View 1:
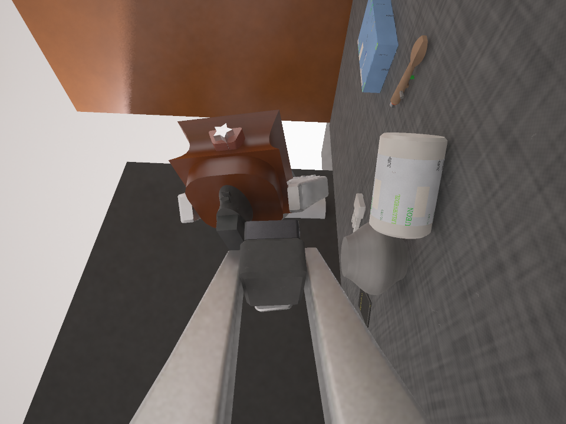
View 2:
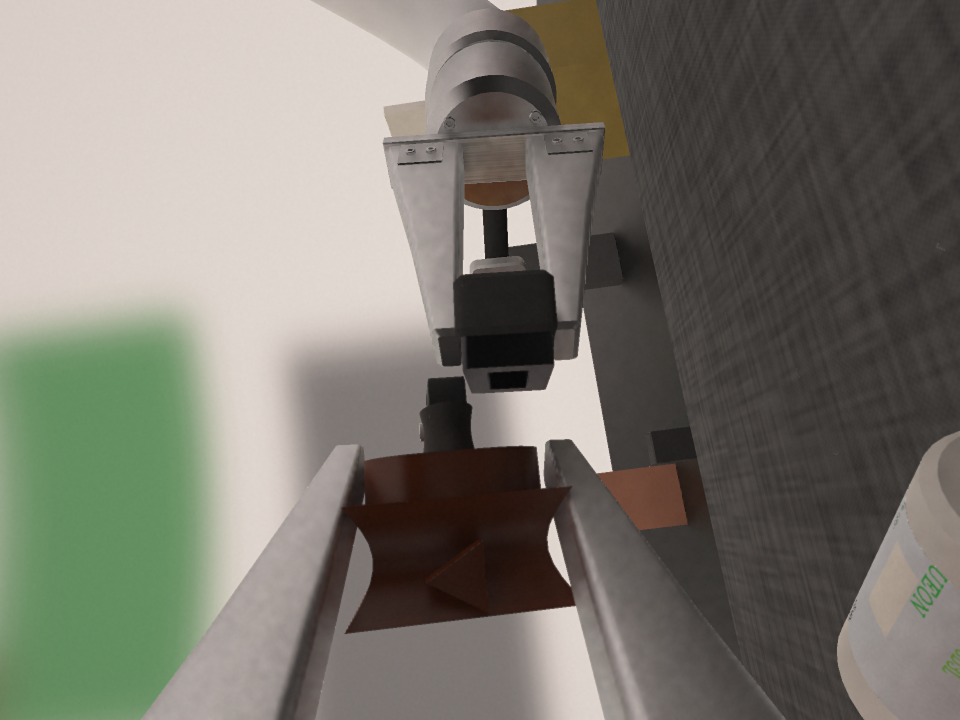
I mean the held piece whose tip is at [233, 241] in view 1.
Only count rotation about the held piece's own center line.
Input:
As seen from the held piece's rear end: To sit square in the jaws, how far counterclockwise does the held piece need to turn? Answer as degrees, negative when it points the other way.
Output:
4
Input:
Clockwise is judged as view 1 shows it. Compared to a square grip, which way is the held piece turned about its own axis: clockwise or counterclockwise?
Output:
Counterclockwise
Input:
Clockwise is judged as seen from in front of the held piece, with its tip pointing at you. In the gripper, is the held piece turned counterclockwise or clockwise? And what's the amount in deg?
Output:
4° counterclockwise
